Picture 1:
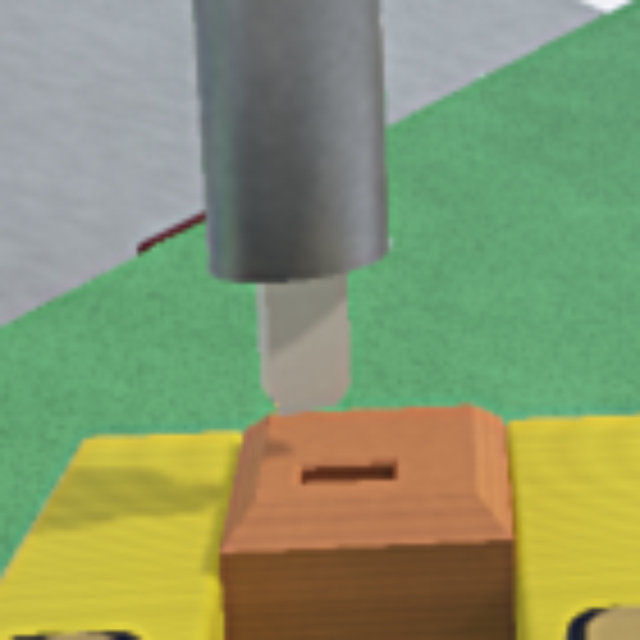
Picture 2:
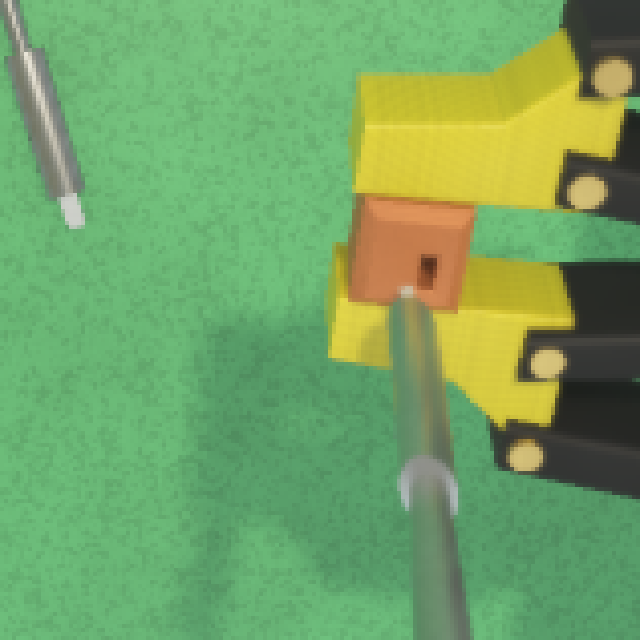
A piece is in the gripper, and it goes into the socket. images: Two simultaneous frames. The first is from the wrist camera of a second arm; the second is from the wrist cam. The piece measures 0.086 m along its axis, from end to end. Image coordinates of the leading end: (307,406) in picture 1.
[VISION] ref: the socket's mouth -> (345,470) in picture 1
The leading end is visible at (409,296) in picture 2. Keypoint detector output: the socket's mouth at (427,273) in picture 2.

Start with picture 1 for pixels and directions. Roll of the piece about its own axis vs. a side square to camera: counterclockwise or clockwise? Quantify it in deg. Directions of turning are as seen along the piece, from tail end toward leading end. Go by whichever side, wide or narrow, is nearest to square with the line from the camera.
counterclockwise, 18°

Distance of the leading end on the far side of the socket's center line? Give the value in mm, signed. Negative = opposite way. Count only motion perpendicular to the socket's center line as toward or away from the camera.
2

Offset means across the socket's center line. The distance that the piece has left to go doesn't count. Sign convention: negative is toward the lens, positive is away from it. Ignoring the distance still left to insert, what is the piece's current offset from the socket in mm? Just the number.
2

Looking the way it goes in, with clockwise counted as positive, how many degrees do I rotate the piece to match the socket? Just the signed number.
+23

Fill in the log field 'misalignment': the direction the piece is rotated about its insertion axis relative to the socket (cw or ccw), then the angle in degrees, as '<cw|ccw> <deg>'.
ccw 23
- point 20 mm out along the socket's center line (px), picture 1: (326,103)
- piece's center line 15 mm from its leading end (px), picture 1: (294,136)
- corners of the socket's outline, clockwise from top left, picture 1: (300,463), (392,459), (391,477), (298,481)
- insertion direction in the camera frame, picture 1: [0.01, 0.95, 0.30]
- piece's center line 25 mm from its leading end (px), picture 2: (420,401)
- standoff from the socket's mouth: 3 mm
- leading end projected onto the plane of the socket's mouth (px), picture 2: (408,285)
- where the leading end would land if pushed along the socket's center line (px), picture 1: (310,454)

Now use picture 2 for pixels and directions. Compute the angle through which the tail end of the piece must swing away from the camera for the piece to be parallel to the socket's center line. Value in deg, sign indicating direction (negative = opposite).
1
